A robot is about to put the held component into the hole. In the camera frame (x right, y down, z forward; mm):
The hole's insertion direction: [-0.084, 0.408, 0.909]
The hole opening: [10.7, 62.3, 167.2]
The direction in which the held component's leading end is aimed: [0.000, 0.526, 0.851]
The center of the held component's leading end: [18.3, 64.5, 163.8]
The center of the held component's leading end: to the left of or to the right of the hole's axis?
right
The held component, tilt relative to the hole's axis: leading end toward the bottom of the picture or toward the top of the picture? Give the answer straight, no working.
down
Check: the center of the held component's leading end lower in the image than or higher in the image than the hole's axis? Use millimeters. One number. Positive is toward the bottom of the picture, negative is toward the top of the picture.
3.4
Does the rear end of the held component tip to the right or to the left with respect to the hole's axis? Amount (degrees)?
5° left
